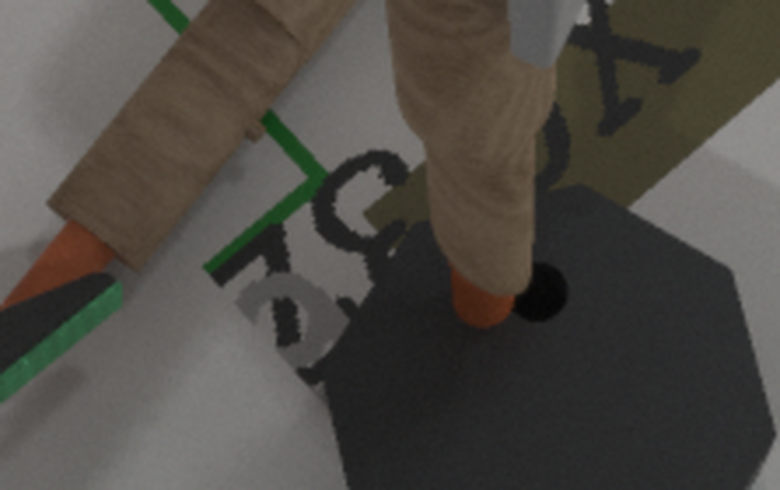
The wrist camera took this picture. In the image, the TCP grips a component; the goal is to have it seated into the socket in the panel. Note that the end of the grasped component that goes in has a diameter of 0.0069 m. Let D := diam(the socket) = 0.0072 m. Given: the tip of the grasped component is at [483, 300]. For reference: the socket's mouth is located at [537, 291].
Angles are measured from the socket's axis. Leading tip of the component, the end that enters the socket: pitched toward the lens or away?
Toward the lens

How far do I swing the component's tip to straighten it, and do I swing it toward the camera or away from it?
5°, away from the camera

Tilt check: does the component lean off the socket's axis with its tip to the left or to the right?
left

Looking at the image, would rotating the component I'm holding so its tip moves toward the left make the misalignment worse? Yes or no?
Yes
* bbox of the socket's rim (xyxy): [505, 261, 568, 322]
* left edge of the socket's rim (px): [505, 294]
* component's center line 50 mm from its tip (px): [475, 91]
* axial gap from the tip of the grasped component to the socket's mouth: 0.4 mm
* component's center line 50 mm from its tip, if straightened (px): [460, 134]
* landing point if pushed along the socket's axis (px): [483, 301]
